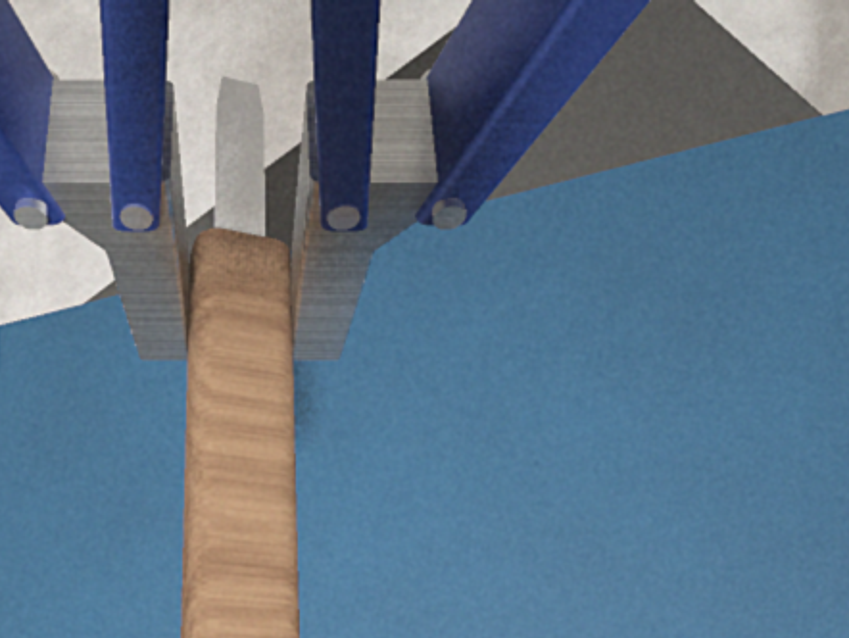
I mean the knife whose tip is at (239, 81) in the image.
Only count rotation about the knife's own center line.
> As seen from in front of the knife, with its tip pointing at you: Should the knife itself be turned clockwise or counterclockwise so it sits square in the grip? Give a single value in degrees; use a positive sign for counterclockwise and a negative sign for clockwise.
-15.1
